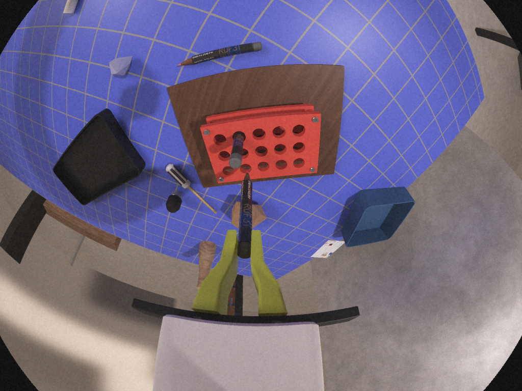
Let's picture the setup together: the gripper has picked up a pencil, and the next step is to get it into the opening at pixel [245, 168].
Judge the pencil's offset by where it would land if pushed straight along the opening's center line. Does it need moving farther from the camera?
Yes.
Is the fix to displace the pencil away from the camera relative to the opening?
Yes
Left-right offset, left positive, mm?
-1.9 mm
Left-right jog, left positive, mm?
1.9 mm
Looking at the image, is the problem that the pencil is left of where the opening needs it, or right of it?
It's right of it.
